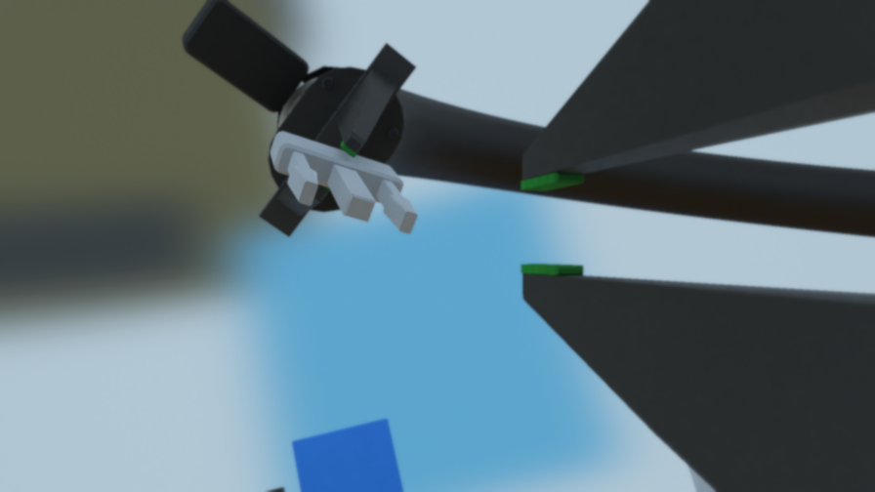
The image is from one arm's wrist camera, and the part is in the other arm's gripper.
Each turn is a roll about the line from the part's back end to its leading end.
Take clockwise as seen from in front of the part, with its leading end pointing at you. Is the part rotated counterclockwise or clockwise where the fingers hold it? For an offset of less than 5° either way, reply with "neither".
Counterclockwise

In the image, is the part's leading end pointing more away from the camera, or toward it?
Toward

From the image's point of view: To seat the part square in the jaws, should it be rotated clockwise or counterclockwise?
Clockwise

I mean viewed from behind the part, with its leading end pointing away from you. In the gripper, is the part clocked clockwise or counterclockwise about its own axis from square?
Clockwise
